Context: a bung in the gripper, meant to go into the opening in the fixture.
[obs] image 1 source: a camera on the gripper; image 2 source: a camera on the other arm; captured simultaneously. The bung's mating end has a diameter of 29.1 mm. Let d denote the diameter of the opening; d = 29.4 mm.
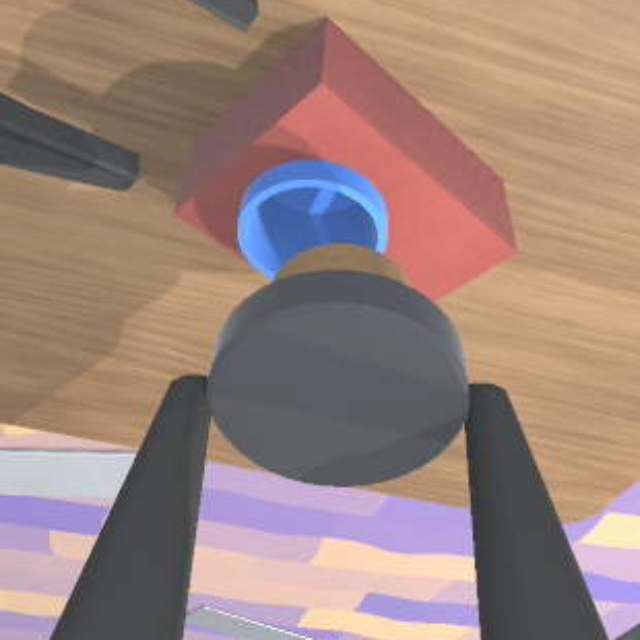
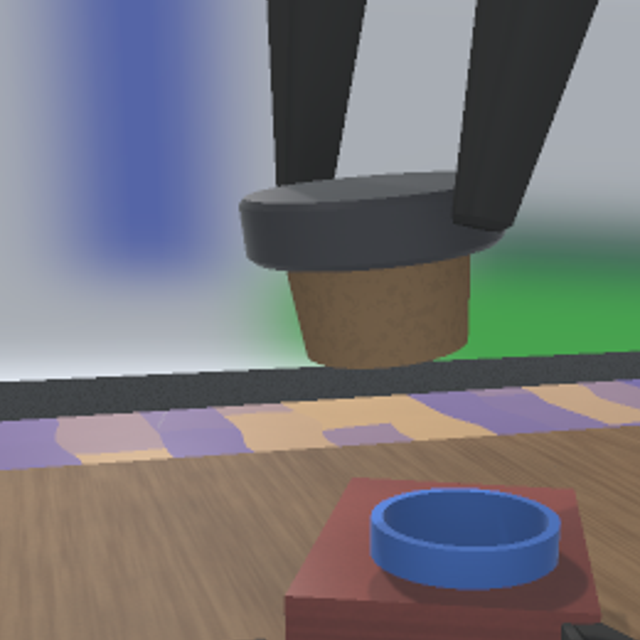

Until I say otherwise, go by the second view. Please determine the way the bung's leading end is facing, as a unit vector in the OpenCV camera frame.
[0.07, 0.93, 0.36]
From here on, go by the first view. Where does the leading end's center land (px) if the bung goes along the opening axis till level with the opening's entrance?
(344, 195)
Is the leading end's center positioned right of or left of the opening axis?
Right
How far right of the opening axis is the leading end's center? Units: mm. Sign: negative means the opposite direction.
6.6
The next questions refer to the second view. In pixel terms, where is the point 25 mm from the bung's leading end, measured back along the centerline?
(371, 189)
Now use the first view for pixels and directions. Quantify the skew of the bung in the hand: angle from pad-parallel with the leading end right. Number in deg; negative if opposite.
0
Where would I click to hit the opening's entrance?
(312, 238)
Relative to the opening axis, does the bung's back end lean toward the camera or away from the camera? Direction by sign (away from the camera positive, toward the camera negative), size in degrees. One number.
-9
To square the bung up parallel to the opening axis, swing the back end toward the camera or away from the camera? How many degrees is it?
Away, 9°
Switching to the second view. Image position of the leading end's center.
(387, 345)
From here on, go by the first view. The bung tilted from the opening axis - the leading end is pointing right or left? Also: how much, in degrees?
Right, 1°
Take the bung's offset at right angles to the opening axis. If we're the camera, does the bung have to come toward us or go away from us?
away from us
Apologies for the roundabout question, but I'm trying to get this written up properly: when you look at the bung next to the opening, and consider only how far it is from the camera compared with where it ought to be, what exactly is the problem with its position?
It's too close to the camera
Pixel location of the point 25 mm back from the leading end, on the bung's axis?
(337, 405)
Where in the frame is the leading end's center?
(341, 303)
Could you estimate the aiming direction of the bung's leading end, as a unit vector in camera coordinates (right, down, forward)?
[0.04, -0.60, 0.80]
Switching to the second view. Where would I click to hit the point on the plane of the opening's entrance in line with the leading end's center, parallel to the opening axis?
(384, 519)
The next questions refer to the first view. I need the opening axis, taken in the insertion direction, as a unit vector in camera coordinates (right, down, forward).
[0.03, -0.72, 0.70]
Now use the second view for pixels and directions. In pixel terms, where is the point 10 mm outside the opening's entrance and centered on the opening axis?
(468, 462)
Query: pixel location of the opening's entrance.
(465, 516)
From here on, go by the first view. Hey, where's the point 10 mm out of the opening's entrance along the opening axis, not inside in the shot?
(309, 270)
